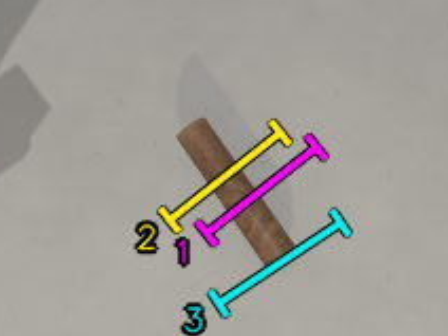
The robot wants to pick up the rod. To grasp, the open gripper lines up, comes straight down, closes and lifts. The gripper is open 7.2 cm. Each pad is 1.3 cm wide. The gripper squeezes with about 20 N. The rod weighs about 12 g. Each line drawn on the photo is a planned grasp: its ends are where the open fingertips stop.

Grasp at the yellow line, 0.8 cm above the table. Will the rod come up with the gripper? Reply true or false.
true
